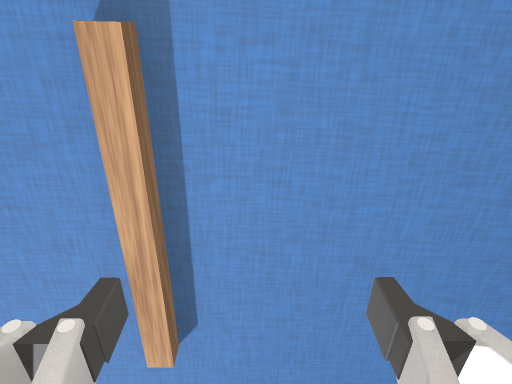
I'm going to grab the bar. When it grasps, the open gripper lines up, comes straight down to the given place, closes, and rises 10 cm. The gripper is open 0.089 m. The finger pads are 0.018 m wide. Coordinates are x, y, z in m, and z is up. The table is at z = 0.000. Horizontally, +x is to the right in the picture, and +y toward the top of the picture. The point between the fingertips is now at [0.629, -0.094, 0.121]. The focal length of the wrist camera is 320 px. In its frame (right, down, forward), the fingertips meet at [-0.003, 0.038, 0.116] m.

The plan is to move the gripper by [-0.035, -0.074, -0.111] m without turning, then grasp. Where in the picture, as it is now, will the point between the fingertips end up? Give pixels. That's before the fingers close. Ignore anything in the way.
[204, 258]

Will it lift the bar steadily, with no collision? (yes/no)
no
